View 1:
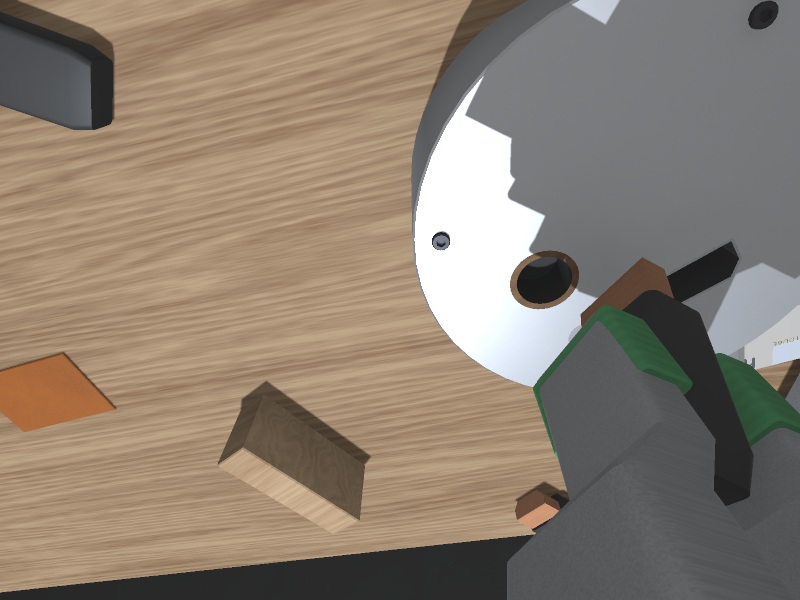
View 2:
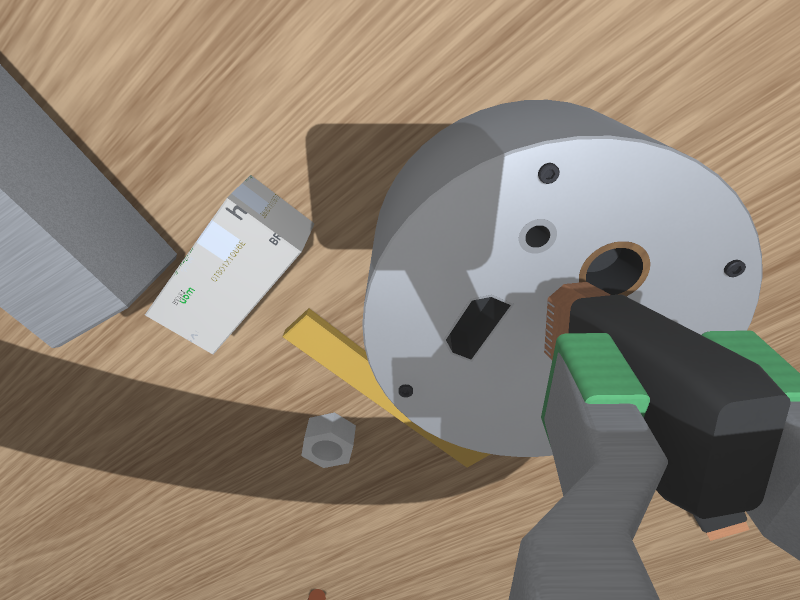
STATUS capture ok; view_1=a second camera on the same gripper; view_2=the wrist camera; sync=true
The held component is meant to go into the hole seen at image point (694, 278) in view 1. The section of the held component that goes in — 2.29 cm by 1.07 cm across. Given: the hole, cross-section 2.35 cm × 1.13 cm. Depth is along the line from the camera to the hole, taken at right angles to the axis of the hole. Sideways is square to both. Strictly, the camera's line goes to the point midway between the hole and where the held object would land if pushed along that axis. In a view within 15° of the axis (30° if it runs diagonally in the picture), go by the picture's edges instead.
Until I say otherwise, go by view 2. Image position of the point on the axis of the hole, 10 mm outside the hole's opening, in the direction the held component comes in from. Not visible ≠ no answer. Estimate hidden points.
(478, 348)

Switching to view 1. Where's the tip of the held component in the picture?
(626, 296)

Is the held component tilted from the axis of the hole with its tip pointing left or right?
Right

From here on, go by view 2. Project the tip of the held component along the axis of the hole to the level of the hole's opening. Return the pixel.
(552, 301)

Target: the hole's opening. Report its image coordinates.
(474, 327)

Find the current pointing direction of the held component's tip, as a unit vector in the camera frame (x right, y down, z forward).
[-0.15, -0.32, 0.94]

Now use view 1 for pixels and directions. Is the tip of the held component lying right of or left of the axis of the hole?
Left

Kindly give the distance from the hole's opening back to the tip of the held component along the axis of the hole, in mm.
11

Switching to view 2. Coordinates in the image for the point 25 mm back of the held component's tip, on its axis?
(621, 367)

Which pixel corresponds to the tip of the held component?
(564, 323)

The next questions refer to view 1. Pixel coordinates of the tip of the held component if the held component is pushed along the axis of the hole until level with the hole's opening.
(610, 275)

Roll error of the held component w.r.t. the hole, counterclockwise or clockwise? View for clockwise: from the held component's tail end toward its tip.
Counterclockwise

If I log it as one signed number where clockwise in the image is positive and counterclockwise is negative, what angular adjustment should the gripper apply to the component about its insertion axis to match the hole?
26.9°

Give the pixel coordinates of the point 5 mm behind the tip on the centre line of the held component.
(629, 308)

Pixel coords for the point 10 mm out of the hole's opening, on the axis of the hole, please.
(715, 297)

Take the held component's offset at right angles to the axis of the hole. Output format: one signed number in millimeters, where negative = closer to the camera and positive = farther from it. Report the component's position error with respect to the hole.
-19

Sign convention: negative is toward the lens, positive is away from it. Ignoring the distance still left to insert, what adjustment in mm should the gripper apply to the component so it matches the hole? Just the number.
19
